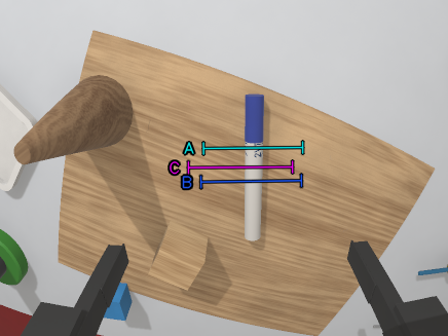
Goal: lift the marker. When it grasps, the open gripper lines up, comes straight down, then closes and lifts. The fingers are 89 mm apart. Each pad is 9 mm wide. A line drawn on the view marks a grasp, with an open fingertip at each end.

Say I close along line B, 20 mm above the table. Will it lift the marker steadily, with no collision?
No.
